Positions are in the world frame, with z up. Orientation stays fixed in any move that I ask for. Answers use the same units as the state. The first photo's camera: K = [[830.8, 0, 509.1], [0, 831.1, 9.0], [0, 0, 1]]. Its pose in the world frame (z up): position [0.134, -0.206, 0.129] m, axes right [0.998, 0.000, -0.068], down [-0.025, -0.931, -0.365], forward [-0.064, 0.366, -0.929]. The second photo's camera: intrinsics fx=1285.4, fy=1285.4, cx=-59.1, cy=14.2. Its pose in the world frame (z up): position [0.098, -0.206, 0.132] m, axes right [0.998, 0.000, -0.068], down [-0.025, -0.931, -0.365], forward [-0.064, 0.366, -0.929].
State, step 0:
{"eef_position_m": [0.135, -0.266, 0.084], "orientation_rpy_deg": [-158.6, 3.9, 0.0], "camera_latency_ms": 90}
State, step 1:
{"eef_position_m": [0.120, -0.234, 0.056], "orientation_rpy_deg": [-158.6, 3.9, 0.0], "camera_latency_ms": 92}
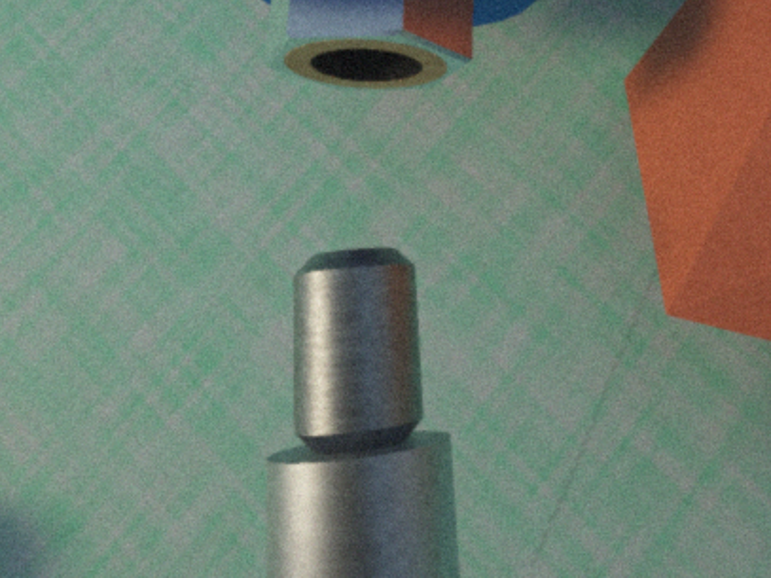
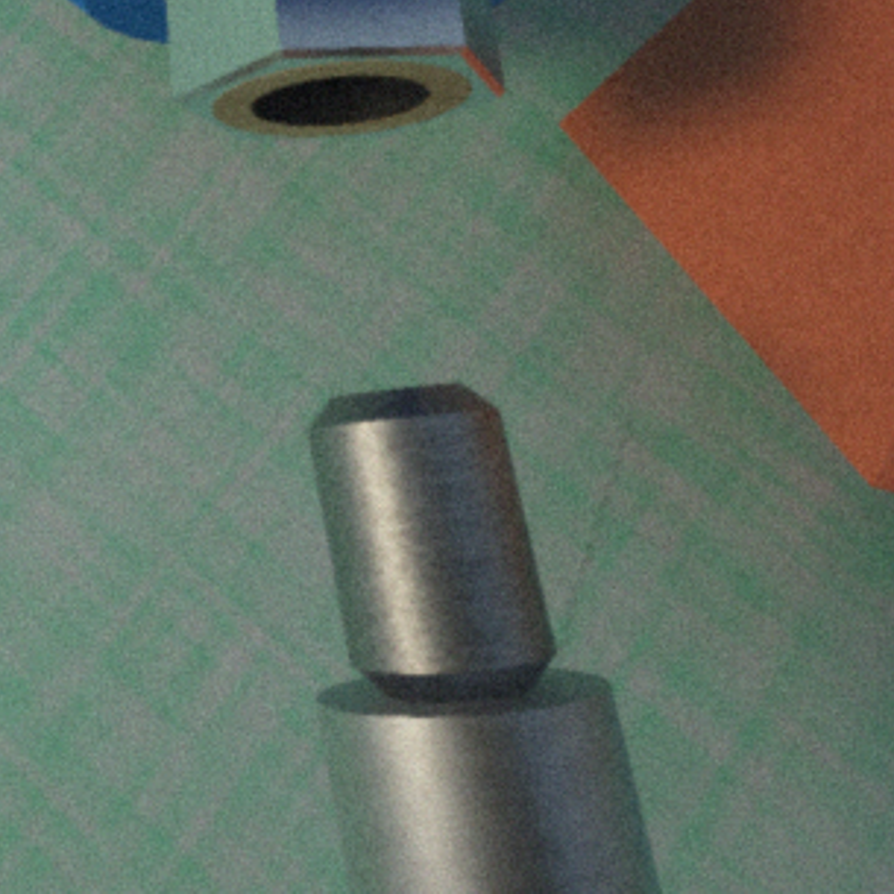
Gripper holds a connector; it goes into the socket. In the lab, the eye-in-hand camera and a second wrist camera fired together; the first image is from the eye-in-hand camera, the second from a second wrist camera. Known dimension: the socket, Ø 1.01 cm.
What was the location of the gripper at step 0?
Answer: [0.135, -0.266, 0.084]

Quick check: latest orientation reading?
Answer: [-158.6, 3.9, 0.0]
